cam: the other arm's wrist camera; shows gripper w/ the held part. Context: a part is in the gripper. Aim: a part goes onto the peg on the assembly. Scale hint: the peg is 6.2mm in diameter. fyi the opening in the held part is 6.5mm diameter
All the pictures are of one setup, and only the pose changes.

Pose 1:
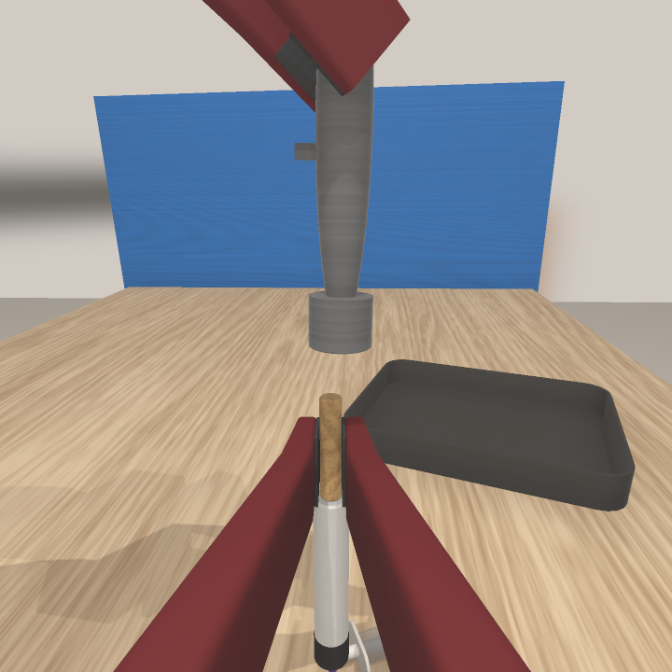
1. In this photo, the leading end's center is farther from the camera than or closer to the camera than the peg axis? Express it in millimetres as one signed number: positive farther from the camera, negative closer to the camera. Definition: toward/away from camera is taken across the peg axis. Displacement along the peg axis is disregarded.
-7.5
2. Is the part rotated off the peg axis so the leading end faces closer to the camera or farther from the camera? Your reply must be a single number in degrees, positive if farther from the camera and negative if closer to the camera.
0
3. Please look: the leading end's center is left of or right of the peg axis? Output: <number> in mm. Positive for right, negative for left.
2.4
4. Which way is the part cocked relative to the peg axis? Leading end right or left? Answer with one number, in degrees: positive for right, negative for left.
-1
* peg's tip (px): (330, 396)

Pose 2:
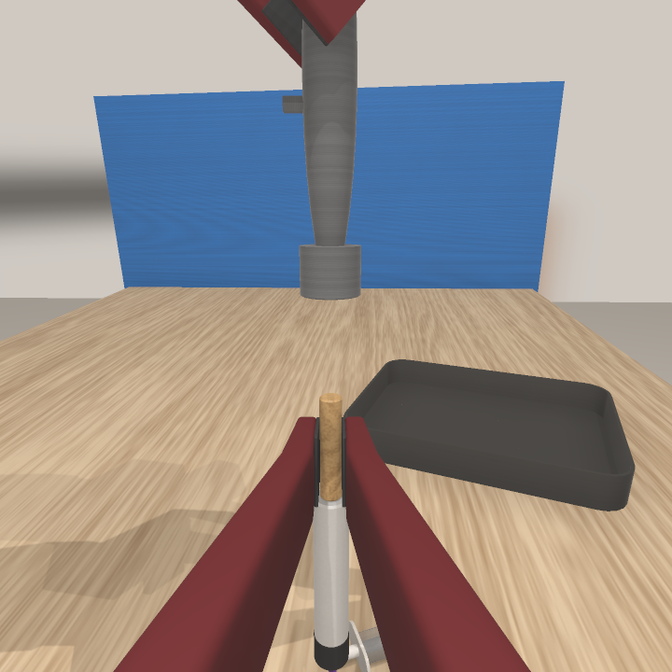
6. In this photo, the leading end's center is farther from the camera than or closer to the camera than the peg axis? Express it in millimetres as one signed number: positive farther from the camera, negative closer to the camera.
0.0
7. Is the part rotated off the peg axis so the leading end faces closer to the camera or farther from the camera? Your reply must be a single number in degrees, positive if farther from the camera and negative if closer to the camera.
0
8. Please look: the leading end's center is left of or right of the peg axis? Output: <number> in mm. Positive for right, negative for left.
0.0
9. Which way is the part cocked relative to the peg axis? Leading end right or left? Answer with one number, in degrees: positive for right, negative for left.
0
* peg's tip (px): (330, 396)

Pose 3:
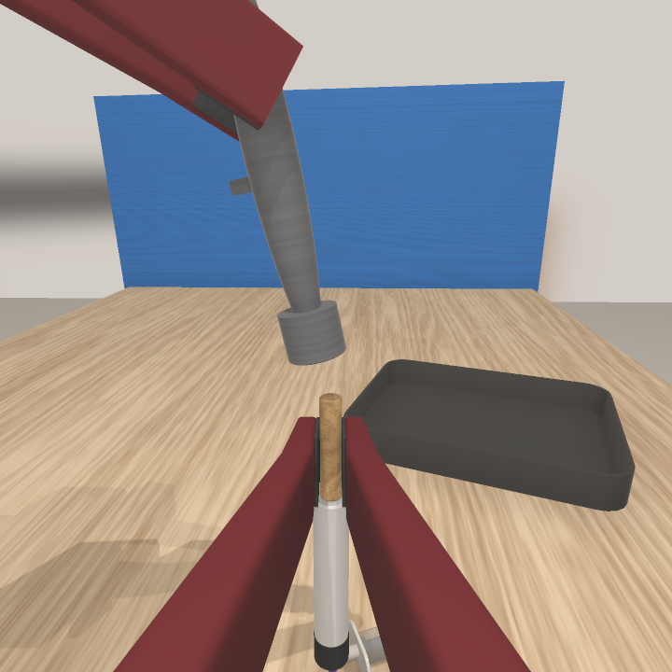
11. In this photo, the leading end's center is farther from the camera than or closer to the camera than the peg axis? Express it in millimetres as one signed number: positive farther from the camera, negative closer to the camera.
-1.1
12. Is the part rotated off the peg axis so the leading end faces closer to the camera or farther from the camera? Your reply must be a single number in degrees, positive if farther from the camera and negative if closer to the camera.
1
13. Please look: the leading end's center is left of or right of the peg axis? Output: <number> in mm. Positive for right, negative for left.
-3.4
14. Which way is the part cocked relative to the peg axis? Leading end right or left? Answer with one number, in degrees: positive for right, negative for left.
12
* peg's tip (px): (330, 396)

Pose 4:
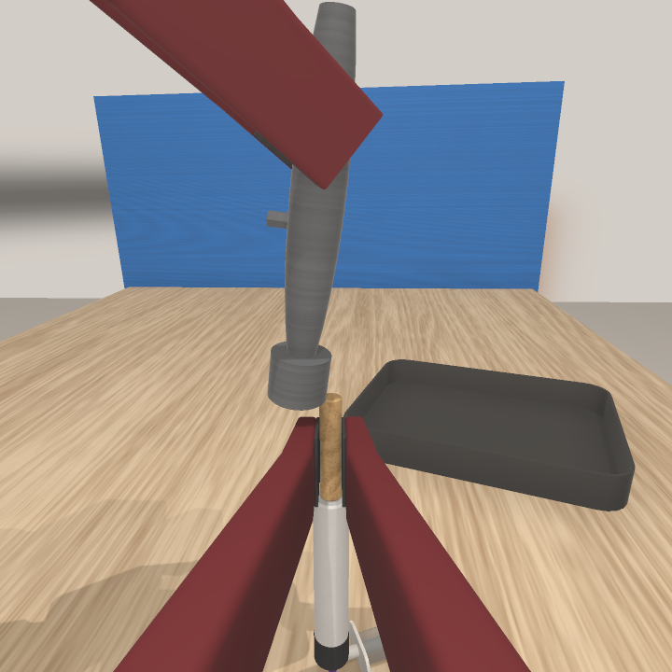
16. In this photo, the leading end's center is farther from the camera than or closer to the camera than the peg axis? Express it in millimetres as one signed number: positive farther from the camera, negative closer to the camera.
-2.5
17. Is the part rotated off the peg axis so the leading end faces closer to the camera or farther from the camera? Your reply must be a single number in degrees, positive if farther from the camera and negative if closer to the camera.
7
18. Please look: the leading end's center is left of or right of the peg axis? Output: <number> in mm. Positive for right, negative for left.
-8.9
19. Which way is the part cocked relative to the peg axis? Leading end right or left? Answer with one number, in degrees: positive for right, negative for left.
-7
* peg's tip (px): (330, 396)

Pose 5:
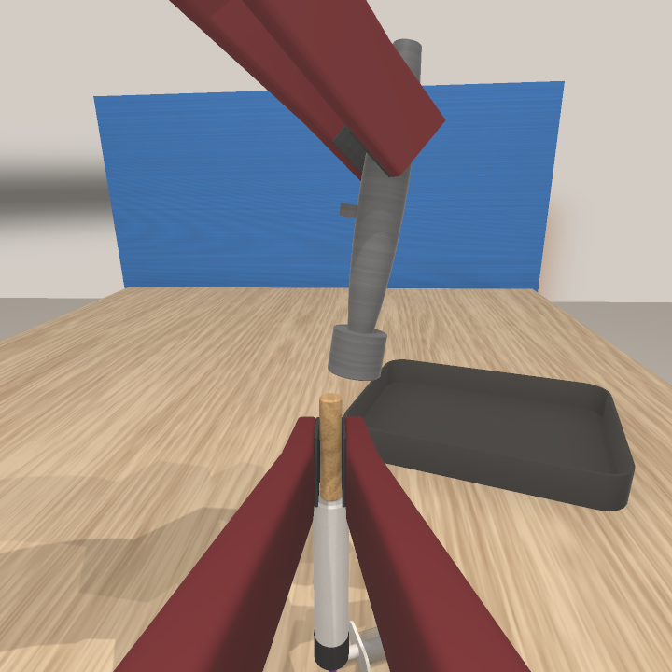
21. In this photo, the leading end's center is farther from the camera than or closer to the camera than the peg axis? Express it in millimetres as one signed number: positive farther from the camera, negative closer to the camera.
10.1
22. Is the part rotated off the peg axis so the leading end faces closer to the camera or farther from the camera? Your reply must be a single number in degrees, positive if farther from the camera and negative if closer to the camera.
-2
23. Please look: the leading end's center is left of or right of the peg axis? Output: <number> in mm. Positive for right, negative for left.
6.3
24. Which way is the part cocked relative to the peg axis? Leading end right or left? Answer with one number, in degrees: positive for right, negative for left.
-9
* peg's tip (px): (330, 396)
